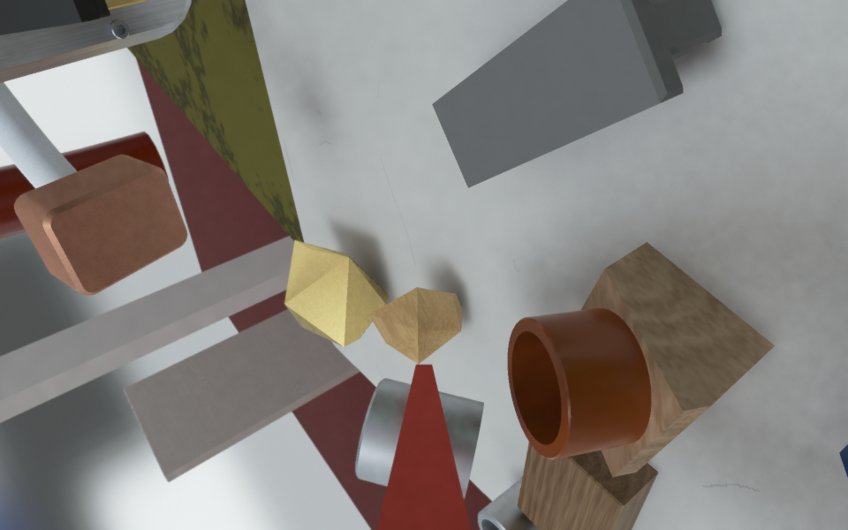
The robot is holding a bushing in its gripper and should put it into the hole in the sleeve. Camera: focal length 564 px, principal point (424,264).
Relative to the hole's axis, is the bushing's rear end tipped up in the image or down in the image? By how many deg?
up, 23 deg
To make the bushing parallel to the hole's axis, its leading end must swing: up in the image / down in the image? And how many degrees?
up, 23 deg
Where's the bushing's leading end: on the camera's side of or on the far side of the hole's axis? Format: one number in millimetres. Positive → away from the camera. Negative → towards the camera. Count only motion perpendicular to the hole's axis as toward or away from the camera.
+17
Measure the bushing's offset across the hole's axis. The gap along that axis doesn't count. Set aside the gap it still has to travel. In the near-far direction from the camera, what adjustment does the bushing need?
Move it nearer the camera.
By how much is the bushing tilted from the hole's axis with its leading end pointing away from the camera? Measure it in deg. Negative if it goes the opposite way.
-15
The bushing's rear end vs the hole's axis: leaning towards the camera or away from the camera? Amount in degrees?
away, 15 deg
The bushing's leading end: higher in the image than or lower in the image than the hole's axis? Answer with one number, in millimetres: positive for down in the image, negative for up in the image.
+13
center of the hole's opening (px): (534,387)
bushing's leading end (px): (473,453)
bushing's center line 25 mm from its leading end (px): (377,428)
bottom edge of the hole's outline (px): (546,444)
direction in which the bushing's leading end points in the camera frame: [0.97, 0.21, -0.12]
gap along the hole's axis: 13 mm
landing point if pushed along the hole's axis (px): (520,444)
